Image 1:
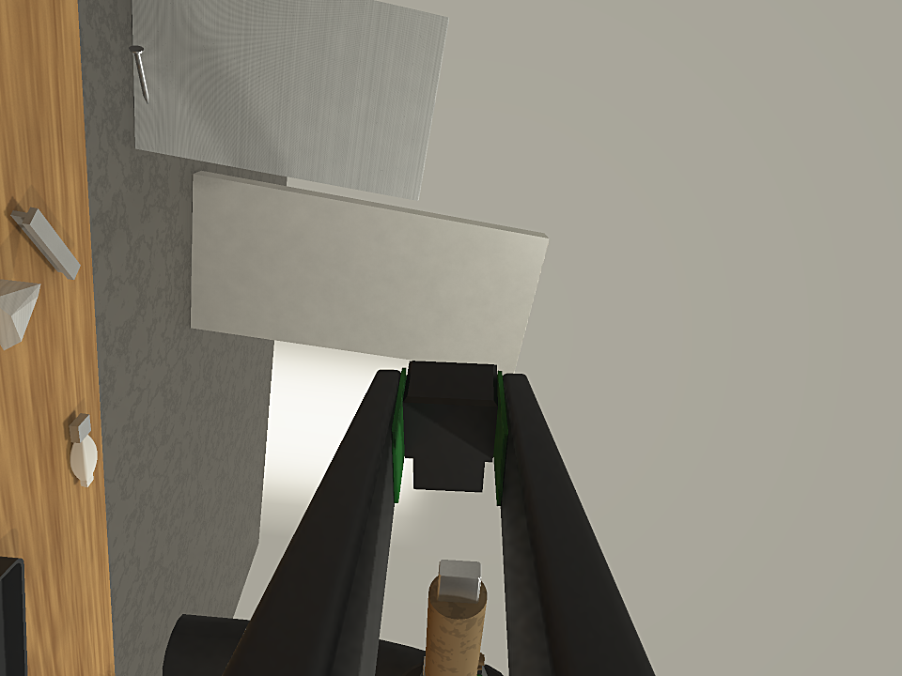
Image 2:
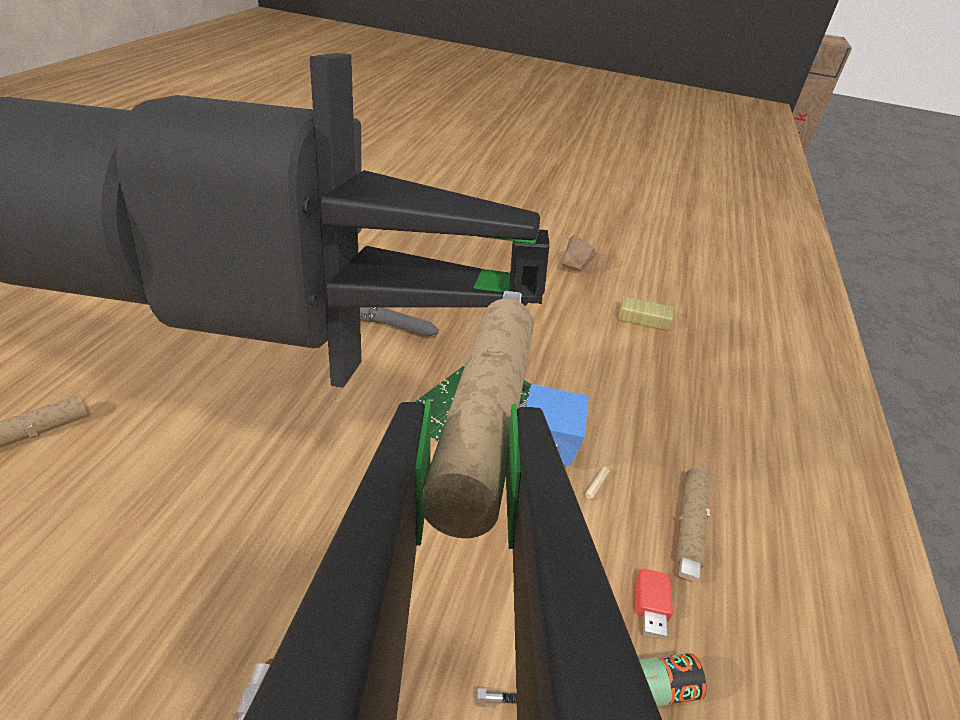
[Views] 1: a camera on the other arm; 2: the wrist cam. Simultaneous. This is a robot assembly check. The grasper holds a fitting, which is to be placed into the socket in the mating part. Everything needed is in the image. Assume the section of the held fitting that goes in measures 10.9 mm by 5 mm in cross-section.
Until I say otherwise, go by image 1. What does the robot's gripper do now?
Swing the fitting's rear end 6.1° away from the camera, pivoting on its tip. Shift the fitting 3.6 mm left and 6.0 mm away from the camera. Then slide it straight in.
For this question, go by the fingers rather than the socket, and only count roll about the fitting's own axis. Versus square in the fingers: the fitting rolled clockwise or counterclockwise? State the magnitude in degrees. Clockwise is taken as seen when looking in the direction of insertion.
Counterclockwise, 0.1°
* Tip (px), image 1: x=460, y=568
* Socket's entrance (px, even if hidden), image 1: x=449, y=473
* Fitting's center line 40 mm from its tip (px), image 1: x=452, y=657
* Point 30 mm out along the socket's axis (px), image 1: x=446, y=548
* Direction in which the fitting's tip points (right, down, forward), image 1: [0.06, -0.86, -0.51]
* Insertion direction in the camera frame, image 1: [0.03, -0.80, -0.60]
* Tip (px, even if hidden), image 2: x=511, y=308
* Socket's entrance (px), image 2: x=529, y=281
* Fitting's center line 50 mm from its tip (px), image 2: x=485, y=407
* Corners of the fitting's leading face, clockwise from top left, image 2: x=504, y=290, x=521, y=292, x=518, y=324, x=502, y=322
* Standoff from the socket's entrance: 29.3 mm
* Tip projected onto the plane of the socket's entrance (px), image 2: x=512, y=270
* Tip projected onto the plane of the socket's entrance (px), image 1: x=464, y=496
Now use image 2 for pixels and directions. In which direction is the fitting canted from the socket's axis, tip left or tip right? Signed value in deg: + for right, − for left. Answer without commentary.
6.2
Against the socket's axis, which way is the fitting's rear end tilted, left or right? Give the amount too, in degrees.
Left, 6.2°
